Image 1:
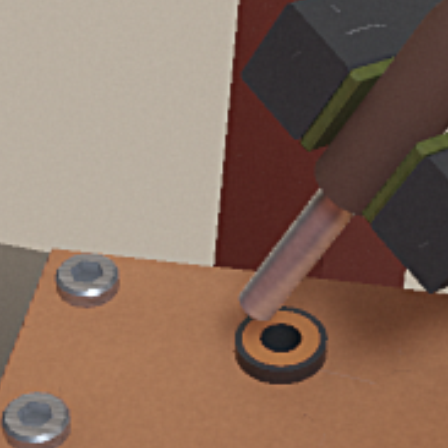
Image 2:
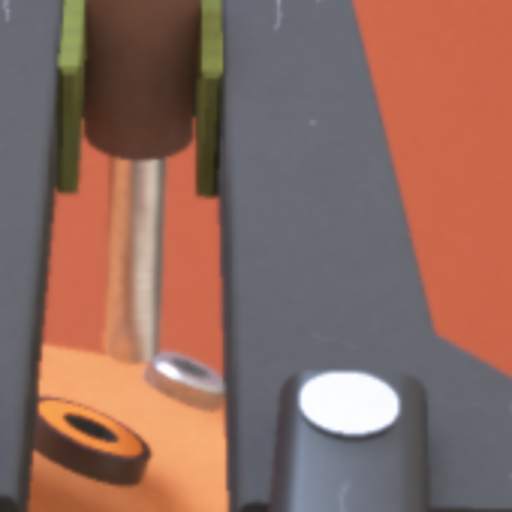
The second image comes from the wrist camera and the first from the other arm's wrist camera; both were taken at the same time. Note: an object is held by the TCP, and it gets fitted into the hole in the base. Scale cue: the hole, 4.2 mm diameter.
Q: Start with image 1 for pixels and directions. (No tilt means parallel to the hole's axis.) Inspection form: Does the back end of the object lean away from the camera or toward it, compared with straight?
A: The back end leans 2° toward the camera.
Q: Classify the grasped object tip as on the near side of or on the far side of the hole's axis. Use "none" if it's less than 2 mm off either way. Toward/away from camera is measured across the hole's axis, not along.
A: none
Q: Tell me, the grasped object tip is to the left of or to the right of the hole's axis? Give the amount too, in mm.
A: 3 mm left
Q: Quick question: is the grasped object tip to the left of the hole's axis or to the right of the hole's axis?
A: left
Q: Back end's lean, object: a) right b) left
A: a
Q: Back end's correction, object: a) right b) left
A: b
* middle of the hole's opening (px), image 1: [280, 338]
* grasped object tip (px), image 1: [253, 308]
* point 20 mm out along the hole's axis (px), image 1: [283, 183]
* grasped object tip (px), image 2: [132, 354]
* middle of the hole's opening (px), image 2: [90, 428]
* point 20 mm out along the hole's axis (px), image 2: [203, 166]
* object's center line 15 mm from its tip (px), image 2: [137, 170]
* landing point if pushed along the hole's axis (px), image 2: [103, 421]
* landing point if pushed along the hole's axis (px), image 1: [253, 346]
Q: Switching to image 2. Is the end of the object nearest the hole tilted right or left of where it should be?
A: right
